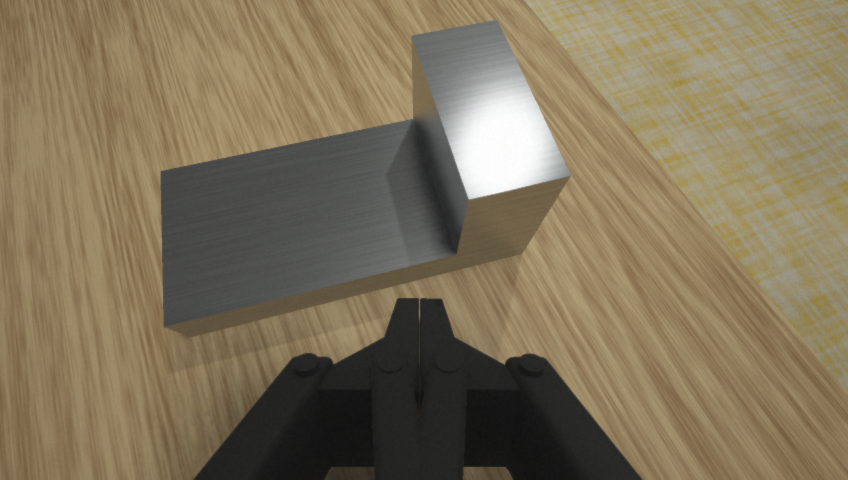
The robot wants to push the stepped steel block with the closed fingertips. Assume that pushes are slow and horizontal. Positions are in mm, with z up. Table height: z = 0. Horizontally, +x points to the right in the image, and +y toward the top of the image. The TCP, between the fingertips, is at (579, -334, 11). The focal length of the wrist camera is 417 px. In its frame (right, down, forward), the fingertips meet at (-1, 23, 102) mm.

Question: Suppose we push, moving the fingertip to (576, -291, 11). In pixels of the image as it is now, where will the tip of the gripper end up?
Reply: (410, 182)

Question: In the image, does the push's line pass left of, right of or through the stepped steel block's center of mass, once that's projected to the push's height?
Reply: Right of it

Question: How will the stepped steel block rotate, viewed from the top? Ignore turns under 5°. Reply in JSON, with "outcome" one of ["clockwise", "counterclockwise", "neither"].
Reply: {"outcome": "counterclockwise"}

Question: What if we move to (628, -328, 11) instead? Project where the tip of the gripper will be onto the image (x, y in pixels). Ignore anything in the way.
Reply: (614, 307)

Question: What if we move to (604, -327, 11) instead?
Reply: (519, 304)

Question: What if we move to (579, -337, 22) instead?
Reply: (419, 336)

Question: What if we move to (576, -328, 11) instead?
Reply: (411, 309)
